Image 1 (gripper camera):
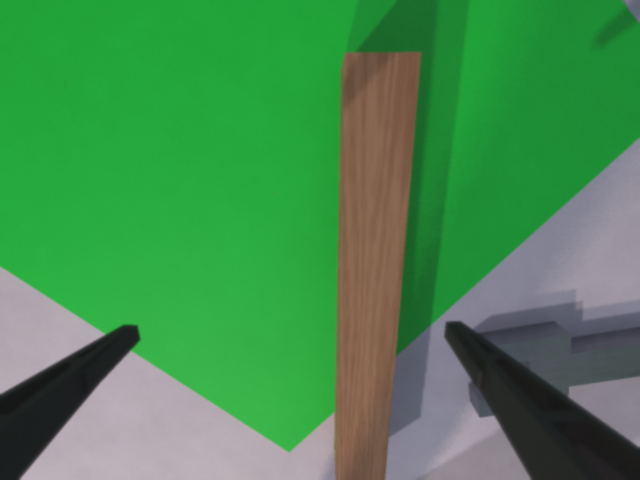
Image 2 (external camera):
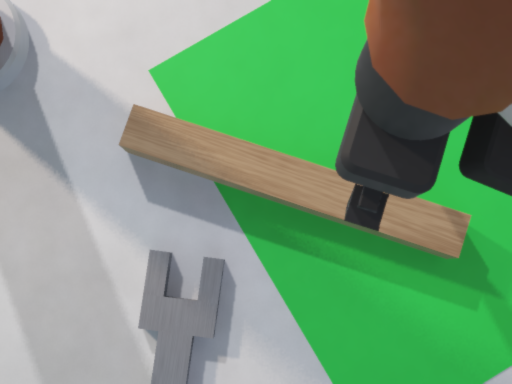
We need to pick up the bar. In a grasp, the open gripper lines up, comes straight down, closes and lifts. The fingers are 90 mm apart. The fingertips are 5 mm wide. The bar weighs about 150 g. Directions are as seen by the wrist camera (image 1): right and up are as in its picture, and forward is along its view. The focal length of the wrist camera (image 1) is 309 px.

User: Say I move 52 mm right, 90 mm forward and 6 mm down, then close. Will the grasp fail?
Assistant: No

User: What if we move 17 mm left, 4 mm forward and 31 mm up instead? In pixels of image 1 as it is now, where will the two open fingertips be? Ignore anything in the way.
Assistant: (93, 229) and (385, 224)

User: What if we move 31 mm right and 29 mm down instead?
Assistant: (242, 429) and (548, 427)

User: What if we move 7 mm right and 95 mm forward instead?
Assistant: (242, 285) and (392, 283)

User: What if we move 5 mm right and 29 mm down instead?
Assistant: (157, 429) and (462, 428)
